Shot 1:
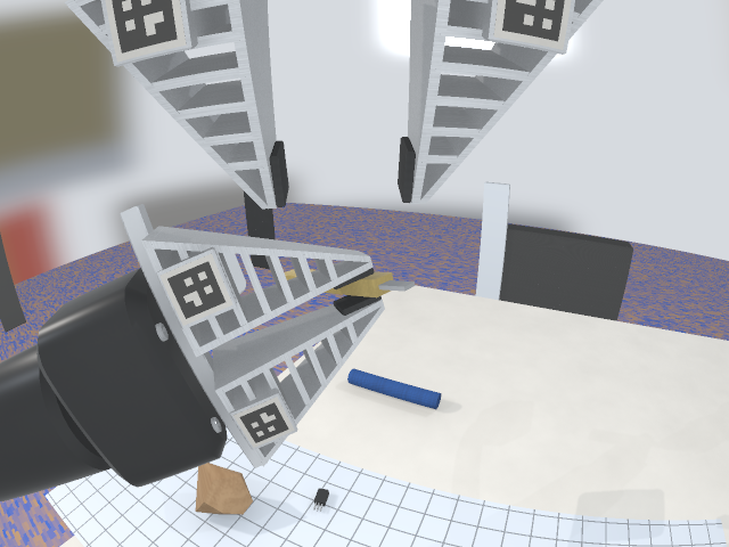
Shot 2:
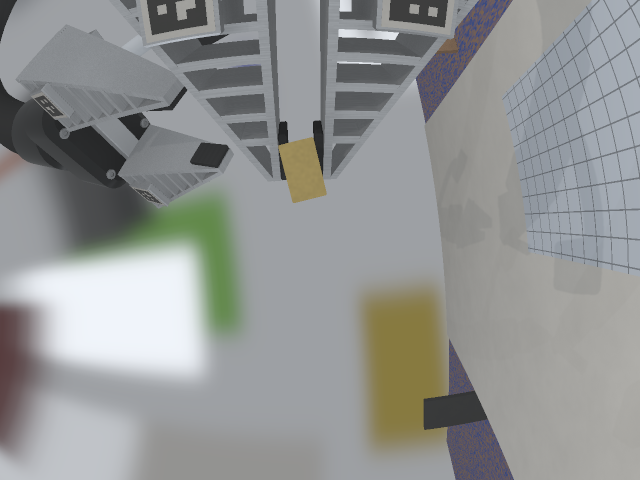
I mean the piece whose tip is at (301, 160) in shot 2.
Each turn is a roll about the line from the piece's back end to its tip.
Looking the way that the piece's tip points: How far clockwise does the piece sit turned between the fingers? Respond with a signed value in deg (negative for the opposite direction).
-12
